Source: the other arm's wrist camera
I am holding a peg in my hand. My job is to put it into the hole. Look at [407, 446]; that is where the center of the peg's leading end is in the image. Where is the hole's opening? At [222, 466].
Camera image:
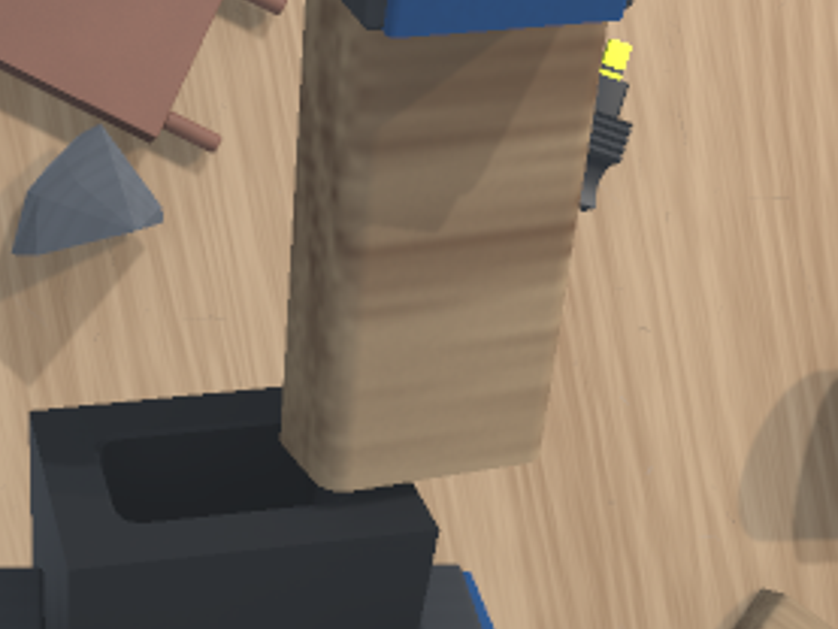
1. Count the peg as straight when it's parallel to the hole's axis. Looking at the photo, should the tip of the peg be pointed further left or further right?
It should be pointed further left.
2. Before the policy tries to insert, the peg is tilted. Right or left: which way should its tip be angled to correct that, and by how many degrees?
Left, 3 degrees
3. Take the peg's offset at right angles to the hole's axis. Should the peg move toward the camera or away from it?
toward
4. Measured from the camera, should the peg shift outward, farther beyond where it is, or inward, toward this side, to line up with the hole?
Inward
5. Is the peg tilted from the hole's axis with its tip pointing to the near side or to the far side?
near side
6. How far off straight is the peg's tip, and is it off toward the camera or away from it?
9°, toward the camera
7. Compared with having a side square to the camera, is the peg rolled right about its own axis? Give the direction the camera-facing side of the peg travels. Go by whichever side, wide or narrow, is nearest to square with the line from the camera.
yes
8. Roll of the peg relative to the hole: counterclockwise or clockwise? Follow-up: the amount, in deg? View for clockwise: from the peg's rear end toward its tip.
6° counterclockwise
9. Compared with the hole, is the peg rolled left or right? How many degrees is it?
6° right
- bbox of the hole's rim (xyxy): [93, 416, 358, 522]
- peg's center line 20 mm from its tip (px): [428, 248]
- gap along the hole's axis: 1 mm
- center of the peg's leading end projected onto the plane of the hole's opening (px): [405, 456]
